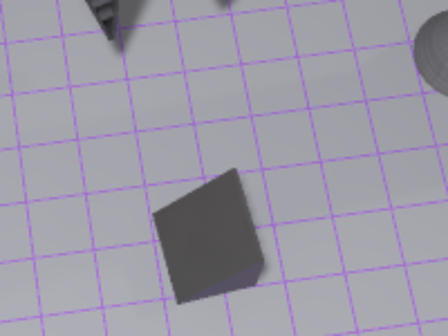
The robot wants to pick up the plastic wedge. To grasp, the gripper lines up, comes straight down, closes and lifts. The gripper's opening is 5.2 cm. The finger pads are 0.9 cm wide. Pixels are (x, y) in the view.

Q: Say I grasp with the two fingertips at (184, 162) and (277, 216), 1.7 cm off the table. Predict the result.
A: It slips out as the fingers close.
